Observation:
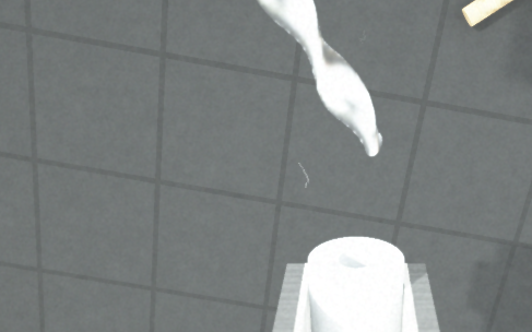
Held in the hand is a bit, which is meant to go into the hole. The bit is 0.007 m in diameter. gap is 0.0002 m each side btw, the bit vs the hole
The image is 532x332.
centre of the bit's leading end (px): (373, 143)
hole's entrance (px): (356, 259)
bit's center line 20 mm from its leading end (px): (311, 40)
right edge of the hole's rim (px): (374, 259)
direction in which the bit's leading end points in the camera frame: [0.48, 0.66, 0.58]
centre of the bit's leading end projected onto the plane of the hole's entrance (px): (371, 280)
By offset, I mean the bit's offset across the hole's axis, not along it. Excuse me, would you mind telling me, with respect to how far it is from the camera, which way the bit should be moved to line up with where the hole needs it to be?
Farther from the camera
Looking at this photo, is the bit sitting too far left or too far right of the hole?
It's sitting too far right.
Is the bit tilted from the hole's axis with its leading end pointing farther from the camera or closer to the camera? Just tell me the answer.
farther
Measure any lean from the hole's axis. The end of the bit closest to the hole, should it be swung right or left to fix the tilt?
It should be swung left.
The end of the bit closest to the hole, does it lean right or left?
It leans right.
